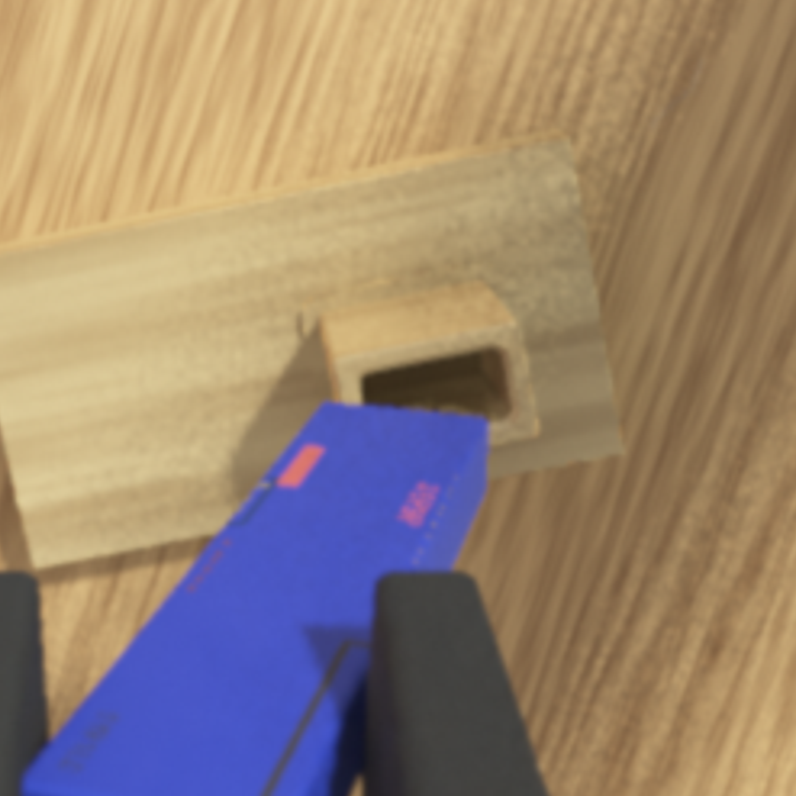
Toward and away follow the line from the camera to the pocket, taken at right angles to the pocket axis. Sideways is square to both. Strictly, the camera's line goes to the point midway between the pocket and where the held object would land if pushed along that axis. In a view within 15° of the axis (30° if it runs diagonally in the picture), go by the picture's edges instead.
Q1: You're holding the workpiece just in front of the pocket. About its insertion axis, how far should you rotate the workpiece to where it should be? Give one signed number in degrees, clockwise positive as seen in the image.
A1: -12°
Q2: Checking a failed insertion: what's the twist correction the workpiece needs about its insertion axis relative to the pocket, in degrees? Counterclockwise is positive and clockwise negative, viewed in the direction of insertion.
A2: 12°
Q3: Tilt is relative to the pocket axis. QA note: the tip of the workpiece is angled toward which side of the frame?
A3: Right
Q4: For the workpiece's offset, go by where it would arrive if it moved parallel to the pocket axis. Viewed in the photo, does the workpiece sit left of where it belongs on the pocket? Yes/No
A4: Yes
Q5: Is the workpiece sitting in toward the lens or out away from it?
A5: in
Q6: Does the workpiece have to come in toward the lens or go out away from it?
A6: out
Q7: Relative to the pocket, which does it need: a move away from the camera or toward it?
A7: away
